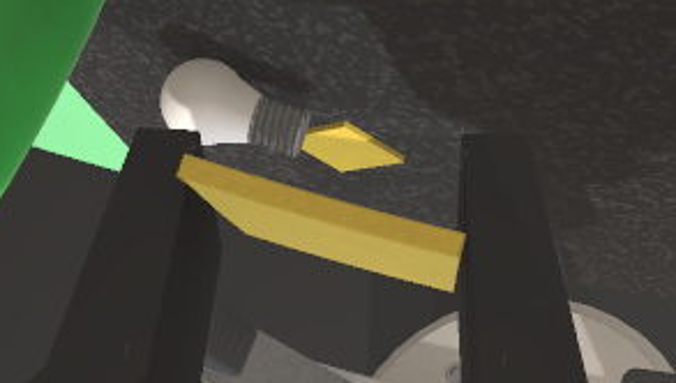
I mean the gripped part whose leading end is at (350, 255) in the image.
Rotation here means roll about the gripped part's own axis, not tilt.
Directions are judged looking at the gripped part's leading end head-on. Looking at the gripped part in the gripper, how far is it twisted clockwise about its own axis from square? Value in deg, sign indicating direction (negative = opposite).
-16

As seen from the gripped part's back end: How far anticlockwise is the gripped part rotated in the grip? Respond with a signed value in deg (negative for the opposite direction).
-16
